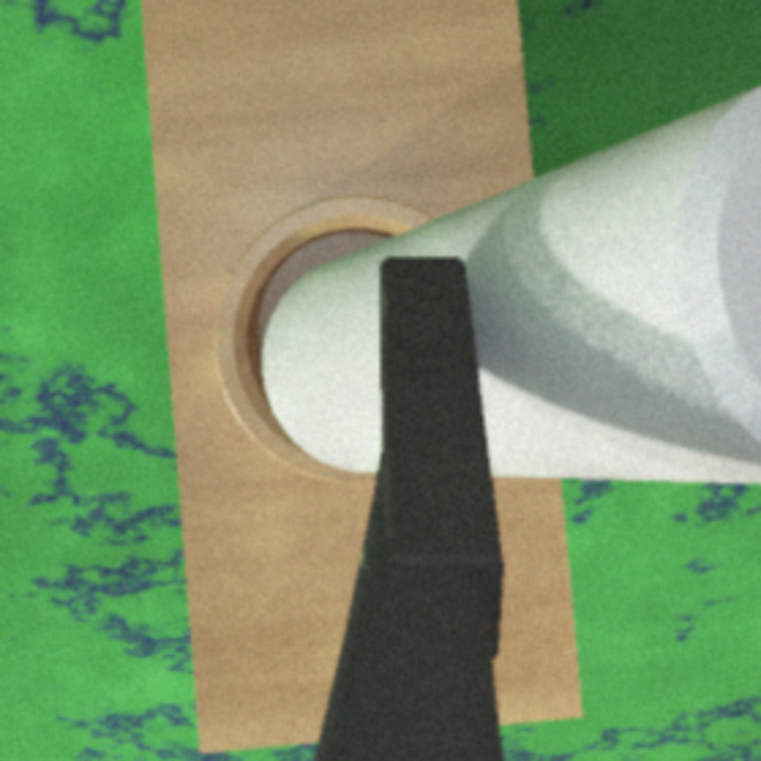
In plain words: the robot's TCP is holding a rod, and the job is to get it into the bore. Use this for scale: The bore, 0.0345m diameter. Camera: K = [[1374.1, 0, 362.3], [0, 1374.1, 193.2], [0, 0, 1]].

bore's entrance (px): (358, 339)
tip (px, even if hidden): (360, 363)
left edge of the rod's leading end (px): (272, 361)
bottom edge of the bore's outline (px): (358, 451)
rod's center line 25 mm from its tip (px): (428, 351)
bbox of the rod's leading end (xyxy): [272, 272, 444, 456]
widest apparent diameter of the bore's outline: 224 px
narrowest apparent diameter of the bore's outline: 222 px
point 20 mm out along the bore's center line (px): (361, 347)
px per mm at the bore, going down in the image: 6.5
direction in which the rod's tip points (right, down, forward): [-0.34, 0.18, 0.92]
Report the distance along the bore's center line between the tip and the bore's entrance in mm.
Hard to tell when looking along the axis: roughly 3 to 26 mm. A look from the side would settle it.
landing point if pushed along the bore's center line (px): (358, 356)
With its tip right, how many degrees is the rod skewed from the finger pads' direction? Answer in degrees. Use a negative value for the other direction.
-20
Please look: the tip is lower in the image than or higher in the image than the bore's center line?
lower
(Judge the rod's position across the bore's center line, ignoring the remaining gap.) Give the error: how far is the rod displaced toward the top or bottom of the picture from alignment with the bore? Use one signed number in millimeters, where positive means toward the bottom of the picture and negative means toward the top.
+2.6 mm
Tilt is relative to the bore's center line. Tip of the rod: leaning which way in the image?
Left
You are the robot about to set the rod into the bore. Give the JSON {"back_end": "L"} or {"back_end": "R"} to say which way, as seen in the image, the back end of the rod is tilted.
{"back_end": "R"}
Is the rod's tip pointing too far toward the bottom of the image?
Yes
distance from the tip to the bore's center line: 2.6 mm
